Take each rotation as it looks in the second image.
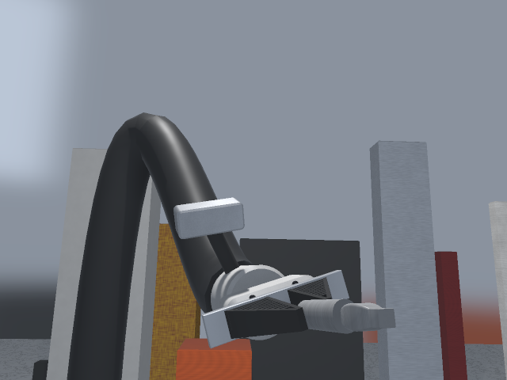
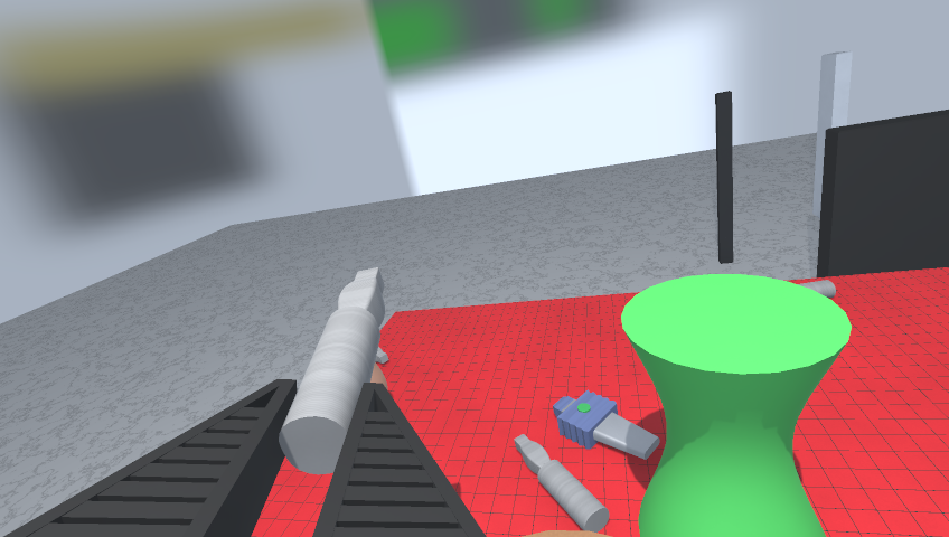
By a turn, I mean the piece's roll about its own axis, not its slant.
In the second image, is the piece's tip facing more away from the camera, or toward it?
Away

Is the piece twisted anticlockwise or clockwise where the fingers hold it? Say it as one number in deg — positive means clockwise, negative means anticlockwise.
-16.3
